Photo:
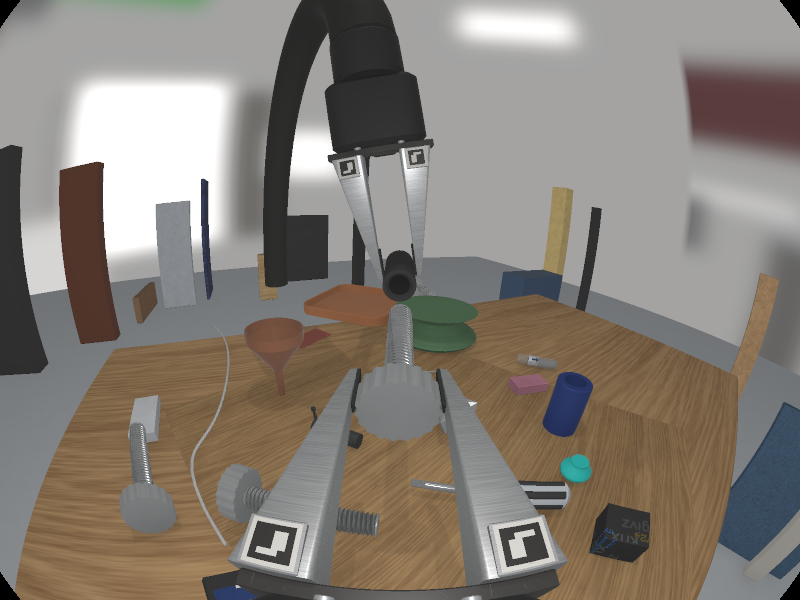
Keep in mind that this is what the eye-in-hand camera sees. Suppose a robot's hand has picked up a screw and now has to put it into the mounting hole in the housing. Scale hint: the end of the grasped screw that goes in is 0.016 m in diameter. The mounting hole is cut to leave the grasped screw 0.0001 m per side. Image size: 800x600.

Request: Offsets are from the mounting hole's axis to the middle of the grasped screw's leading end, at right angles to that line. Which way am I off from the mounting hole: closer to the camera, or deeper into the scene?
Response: Deeper into the scene.
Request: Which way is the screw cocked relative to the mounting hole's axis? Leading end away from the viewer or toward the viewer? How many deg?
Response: 1.9° toward
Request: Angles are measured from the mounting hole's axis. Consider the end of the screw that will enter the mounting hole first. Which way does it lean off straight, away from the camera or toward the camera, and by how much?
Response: Toward the camera, 1.9°
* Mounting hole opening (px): (399, 286)
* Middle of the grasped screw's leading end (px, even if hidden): (400, 313)
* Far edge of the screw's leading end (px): (400, 322)
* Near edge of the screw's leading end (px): (400, 304)
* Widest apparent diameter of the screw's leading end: 21 px
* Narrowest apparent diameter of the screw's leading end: 18 px
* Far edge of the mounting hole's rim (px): (399, 295)
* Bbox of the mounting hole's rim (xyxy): [388, 275, 410, 295]
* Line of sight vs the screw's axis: 27.7°
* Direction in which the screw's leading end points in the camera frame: [0.01, -0.42, 0.91]
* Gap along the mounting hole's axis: 25.5 mm
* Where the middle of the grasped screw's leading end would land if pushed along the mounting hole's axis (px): (400, 299)
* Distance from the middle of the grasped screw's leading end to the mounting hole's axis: 11.0 mm
